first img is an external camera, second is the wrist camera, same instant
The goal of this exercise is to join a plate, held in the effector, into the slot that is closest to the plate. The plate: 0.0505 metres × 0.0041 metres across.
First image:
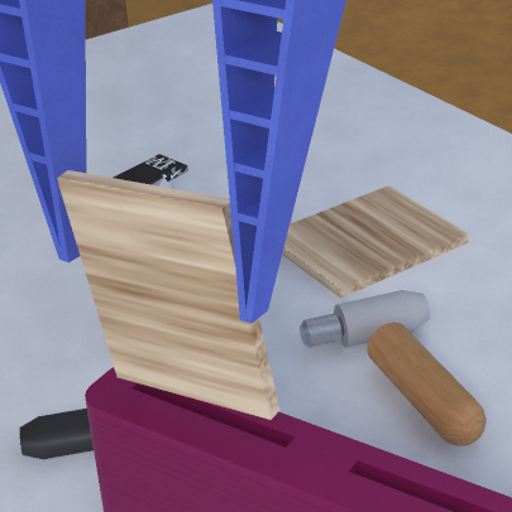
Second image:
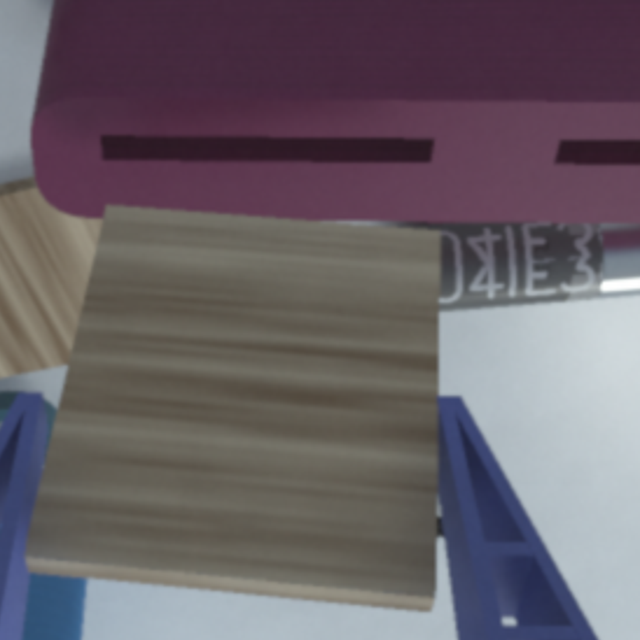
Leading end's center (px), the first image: [196, 393]
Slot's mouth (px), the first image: [211, 412]
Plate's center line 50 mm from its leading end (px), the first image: [153, 232]
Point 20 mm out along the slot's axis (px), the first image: [205, 352]
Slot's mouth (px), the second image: [266, 149]
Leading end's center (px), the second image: [271, 226]
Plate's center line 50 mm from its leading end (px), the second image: [237, 499]
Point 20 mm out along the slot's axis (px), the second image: [269, 235]
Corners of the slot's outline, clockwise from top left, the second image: [100, 135], [435, 138], [430, 163], [102, 160]
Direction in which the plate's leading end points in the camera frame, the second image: [0.12, -0.81, 0.57]
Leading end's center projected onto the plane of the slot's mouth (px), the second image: [270, 182]
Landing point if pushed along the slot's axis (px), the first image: [199, 425]

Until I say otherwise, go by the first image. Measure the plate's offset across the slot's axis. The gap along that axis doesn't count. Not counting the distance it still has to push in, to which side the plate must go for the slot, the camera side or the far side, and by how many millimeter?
To the far side, 5 mm.

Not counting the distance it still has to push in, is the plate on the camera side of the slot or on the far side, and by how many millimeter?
On the camera side, 5 mm.

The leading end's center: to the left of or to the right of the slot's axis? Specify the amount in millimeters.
Left, 3 mm

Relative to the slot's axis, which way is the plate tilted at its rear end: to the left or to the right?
Left

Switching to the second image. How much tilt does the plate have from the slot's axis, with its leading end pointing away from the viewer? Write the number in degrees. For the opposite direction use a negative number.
-4

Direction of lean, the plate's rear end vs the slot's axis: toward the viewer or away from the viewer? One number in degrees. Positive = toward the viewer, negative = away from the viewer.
-4
